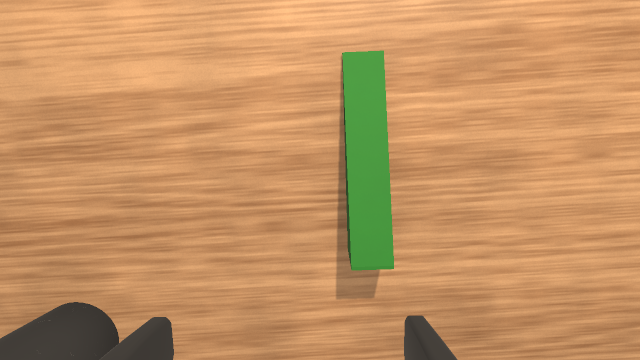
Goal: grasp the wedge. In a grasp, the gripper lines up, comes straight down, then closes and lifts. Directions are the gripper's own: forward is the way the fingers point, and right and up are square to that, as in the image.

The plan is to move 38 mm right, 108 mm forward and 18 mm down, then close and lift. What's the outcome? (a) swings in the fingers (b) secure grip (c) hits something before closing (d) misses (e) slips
d

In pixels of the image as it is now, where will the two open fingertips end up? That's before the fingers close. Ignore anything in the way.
[320, 250] and [432, 249]

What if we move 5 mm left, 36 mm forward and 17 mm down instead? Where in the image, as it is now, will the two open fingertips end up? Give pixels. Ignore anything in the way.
[202, 323] and [369, 322]

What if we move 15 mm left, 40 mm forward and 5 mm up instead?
[171, 261] and [340, 260]

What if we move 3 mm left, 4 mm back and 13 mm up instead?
[147, 301] and [395, 300]

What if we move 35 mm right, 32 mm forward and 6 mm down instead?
[311, 299] and [487, 297]

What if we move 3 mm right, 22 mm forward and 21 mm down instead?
[211, 356] and [396, 355]

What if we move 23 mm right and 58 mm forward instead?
[283, 255] and [432, 253]
